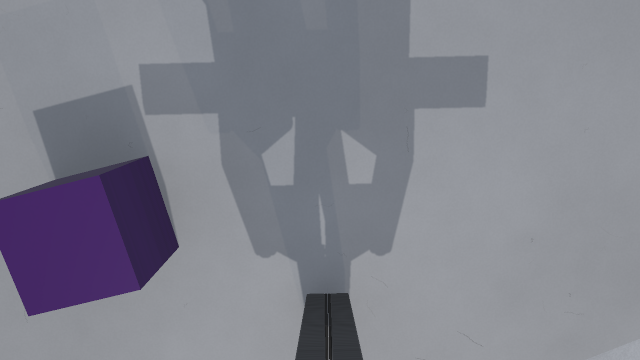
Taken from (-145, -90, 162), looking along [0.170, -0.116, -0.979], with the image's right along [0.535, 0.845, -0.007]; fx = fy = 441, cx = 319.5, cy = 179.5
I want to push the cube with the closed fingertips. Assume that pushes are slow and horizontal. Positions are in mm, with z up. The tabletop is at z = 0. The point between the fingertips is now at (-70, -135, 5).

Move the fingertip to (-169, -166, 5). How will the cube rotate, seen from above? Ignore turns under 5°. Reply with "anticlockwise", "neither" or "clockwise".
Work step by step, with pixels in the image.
The push goes from (328, 317) to (109, 147).
In the image, it goes mostly left.
The center of mass is at (93, 228). Projected to the push's height, it's at (112, 217).
The push's line passes above the center of mass.
Pushing left, above the center of mass, turns it counterclockwise.
Answer: anticlockwise
